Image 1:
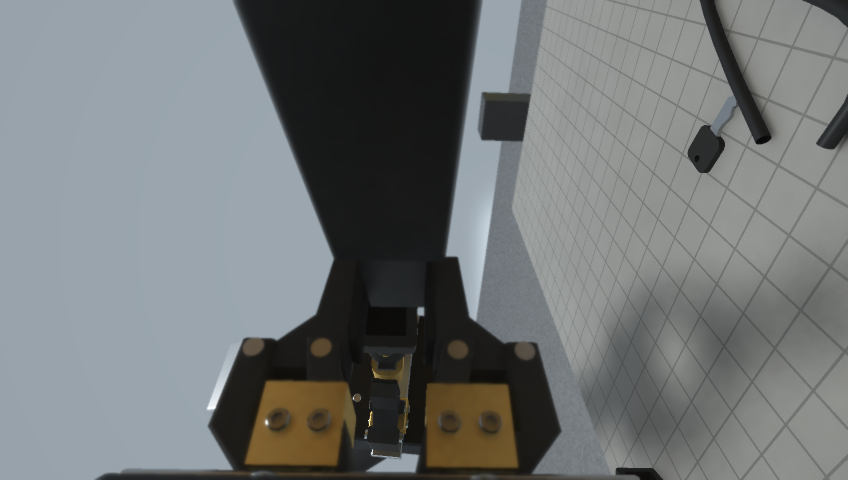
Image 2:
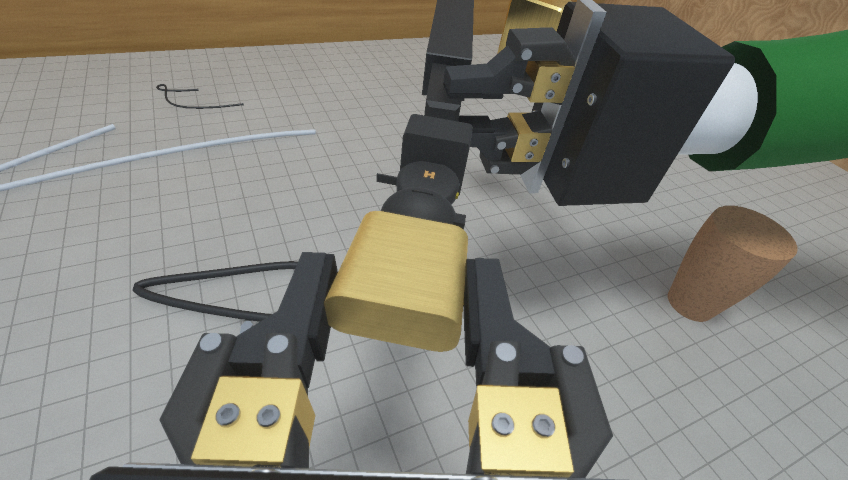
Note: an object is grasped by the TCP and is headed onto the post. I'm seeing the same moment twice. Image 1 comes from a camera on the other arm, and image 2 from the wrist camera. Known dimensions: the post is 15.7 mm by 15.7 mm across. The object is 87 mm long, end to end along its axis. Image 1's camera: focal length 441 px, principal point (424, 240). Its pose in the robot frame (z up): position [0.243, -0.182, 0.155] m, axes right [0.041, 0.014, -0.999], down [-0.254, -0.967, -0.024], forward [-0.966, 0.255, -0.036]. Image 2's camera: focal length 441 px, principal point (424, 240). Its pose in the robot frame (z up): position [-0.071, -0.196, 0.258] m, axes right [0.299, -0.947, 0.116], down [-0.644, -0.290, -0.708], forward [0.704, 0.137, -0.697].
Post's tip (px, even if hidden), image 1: (398, 284)
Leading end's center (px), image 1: (384, 313)
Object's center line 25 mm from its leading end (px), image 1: (386, 327)
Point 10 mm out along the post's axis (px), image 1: (399, 295)
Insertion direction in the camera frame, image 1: [0.02, -0.46, -0.89]
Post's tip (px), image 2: (440, 120)
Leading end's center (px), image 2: (437, 145)
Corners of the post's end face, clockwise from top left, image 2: (429, 106), (455, 110), (451, 133), (426, 129)
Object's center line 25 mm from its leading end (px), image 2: (428, 182)
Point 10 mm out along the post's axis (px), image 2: (439, 132)
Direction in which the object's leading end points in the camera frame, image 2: [0.16, -0.67, 0.72]
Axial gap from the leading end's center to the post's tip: 29.8 mm
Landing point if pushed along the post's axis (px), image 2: (442, 108)
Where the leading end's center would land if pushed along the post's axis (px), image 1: (379, 283)
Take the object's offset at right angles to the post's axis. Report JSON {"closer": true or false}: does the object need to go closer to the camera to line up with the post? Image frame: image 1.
{"closer": true}
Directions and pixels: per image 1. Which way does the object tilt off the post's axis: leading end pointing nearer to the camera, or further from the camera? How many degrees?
Nearer, 4.5°
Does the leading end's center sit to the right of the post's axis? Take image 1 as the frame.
No
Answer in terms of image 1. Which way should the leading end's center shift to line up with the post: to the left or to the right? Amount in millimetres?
Right, 6.0 mm
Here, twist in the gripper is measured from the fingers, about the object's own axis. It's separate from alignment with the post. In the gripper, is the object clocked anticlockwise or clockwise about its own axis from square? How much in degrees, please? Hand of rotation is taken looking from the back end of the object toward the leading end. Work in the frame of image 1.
Clockwise, 4.9°
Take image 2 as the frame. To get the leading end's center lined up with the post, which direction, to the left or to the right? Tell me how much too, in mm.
0.0 mm
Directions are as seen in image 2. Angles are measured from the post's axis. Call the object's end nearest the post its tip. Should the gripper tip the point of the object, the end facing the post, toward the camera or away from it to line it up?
Toward the camera
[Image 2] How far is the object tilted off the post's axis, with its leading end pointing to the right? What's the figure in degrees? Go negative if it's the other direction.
4.2
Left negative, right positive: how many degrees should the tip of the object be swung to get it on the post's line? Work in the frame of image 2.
-4.2°
